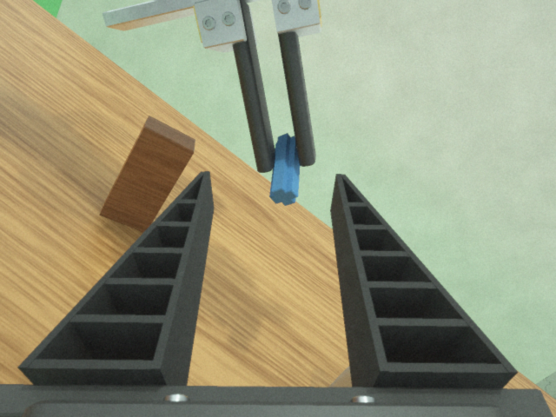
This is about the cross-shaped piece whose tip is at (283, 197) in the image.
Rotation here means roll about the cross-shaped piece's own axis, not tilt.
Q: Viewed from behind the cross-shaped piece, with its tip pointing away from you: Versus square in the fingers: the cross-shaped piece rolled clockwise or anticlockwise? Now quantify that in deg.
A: 19° clockwise
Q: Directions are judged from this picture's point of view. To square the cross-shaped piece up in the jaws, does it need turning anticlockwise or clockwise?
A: Clockwise
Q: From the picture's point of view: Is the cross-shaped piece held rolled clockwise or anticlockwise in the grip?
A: Anticlockwise
